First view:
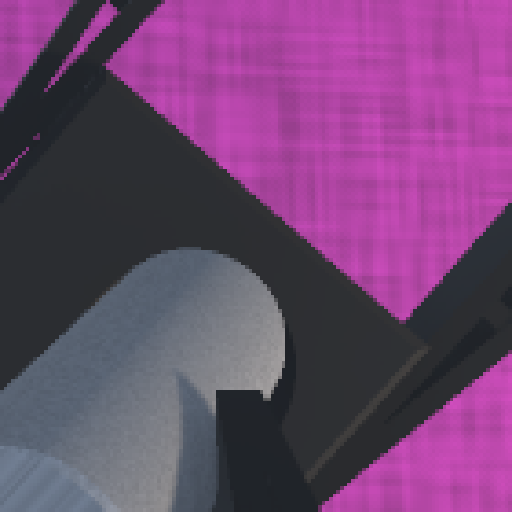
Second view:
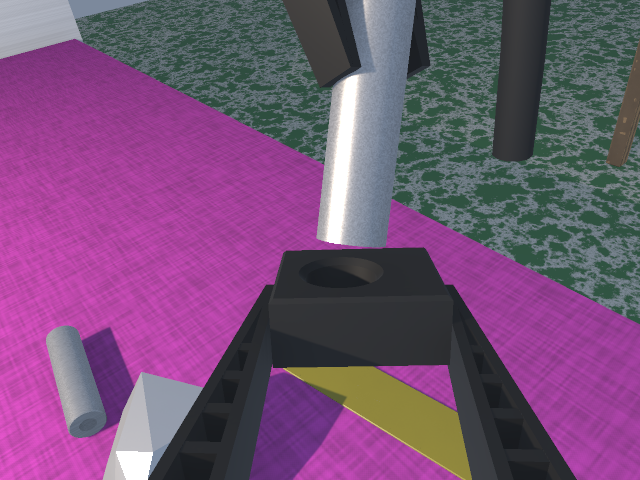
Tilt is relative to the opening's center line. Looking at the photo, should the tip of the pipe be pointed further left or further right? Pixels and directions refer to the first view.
It should be pointed further left.

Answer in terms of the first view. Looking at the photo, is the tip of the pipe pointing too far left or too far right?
It's pointing too far right.

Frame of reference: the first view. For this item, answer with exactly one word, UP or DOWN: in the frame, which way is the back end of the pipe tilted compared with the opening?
DOWN

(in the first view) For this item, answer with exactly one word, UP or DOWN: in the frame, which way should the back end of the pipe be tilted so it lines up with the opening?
UP

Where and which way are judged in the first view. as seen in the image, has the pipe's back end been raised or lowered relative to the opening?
it's been lowered.

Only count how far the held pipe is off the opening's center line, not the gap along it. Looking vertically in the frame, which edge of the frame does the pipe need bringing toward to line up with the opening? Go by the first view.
The bottom edge
